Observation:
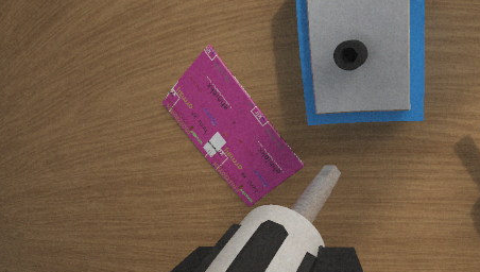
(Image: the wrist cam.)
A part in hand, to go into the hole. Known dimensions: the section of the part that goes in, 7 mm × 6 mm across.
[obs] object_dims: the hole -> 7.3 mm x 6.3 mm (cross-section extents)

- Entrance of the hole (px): (348,55)
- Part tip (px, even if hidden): (331,172)
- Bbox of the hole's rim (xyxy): [340, 47, 357, 63]
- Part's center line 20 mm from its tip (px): (310,203)
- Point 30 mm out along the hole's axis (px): (330,63)
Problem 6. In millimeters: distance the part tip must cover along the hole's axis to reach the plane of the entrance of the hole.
Hard to tell from nearly end-on: probably 33 to 47 mm. A side view would help.
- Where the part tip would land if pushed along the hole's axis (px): (350,138)
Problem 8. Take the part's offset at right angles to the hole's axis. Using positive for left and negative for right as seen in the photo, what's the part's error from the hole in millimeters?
+1.9 mm
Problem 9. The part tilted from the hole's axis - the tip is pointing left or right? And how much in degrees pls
5 degrees right
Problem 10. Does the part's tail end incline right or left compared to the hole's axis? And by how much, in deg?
5 degrees left
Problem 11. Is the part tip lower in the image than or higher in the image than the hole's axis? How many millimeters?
35.3 mm lower
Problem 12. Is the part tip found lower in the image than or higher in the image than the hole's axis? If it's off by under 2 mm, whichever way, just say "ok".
Lower
